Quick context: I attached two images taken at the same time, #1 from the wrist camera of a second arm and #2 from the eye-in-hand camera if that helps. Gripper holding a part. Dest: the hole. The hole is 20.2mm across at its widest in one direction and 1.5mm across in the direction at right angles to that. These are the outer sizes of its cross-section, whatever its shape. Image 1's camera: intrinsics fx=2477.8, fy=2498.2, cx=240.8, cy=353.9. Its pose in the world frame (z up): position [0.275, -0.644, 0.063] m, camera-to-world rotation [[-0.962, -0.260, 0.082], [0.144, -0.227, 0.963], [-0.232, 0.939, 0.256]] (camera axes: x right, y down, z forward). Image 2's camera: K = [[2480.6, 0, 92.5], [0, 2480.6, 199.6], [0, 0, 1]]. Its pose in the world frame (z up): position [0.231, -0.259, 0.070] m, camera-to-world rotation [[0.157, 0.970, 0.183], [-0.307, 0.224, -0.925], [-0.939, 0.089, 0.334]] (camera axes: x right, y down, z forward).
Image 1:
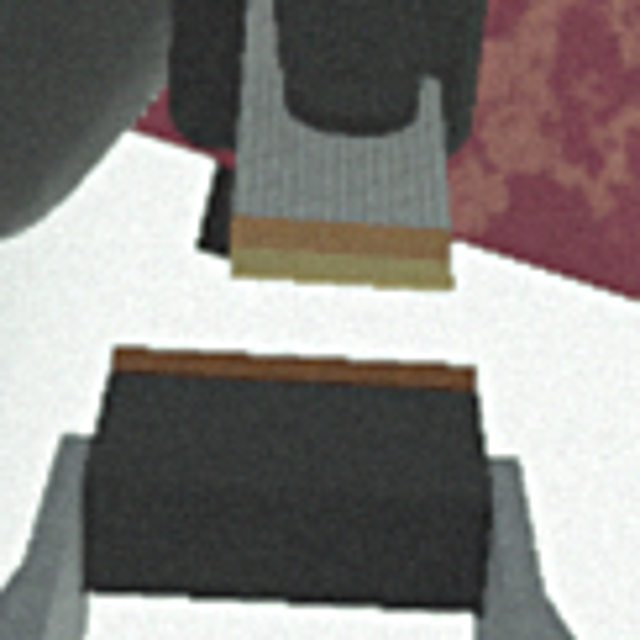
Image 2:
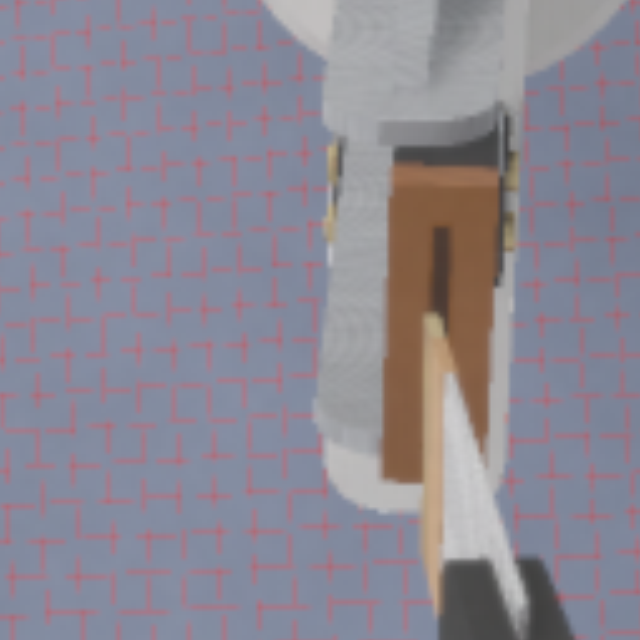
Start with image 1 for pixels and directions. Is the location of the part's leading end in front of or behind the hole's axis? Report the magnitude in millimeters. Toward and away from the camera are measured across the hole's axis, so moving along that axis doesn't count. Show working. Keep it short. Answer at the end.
Image 1: leading end at (341, 282), hole at (292, 407)
Image 2: leading end at (429, 436), hole at (438, 338)
Let g be the gap along the axis, d the offset away from image 1's camera, and s the offset to the right in image 1
s ≈ 3.7 mm
In image 1 it looks 11.1 mm out along the axis: 0.41 g - 0.91 d + 0.02 s = 11.1
In image 2 it looks -0.2 mm across the axis (right is positive): -1.0 d = -0.2
Solving: g = 27.3 mm, d = 0.2 mm
=> Behind, 0.2 mm
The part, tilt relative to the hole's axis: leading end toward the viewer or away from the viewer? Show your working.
Leading end at (341, 282)
20 mm back along its center line: (341, 175)
If it were straight, that would be at (342, 205)
The difference has a component of 30.9 px toward the viewer
At about 10.16 px/mm, that's 30.9 / 10.16 = 3.0 mm
Its rear end leans asin(3.0 / 20) = 9° that way, so its leading end points away from the viewer
=> Away
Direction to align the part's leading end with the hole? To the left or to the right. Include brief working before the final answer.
Leading end at (341, 282), hole at (292, 407)
Gap along the axis ≈ 27.5 mm
Pushed straight in, it lands at (340, 411)
Its miss has a component of 48.7 px to the right
Scale that way ≈ 13.04 px/mm
Offset = 48.7 / 13.04 = 3.7 mm
=> Left
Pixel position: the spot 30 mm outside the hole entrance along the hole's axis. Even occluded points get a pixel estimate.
(299, 268)
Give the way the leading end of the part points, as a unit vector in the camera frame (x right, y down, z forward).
[-0.03, 0.52, -0.85]
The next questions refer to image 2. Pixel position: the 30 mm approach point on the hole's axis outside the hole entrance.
(428, 496)
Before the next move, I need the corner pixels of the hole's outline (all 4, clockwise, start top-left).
(433, 227), (451, 228), (442, 445), (425, 444)
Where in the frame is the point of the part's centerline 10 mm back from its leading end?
(447, 499)
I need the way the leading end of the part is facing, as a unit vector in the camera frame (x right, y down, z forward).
[0.00, -0.36, 0.93]
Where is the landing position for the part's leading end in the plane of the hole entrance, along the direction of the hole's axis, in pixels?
(438, 298)
